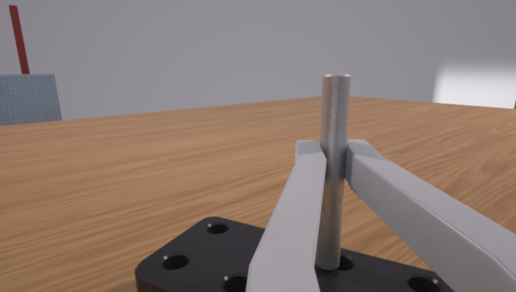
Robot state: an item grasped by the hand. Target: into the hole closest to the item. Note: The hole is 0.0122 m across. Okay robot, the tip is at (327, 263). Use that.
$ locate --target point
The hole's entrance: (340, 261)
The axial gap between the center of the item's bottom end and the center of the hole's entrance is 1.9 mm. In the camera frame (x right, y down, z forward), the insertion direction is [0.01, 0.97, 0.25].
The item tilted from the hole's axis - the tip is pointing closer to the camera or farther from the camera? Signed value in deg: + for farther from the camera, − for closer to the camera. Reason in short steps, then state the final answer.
If it were straight, the item would be seen about 56° from end-on
It's seen about 55° from end-on
Its top leans 56 - 55 = 1° closer to the camera, so its tip points farther from the camera
So: 1

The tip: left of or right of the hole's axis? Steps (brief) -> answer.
Tip at (327, 263), hole at (340, 261)
Gap along the axis ≈ 1.9 mm
Pushed straight in, it lands at (327, 267)
Its miss has a component of 12.8 px left
Scale that way ≈ 2.22 px/mm
Offset = 12.8 / 2.22 = 5.8 mm
So: left

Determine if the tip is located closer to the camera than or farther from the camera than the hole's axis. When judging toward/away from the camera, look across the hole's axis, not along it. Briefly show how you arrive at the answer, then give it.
Tip at (327, 263), hole at (340, 261)
Gap along the axis ≈ 1.9 mm
Pushed straight in, it lands at (327, 267)
Its miss has a component of 8.0 px closer to the camera
Scale that way ≈ 1.28 px/mm
Offset = 8.0 / 1.28 = 6.2 mm
So: closer

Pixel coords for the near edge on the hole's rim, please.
(339, 268)

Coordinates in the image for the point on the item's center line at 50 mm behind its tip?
(332, 159)

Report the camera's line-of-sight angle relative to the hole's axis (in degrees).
56°

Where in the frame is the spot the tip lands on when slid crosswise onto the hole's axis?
(340, 257)

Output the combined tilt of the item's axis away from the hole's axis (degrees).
0°
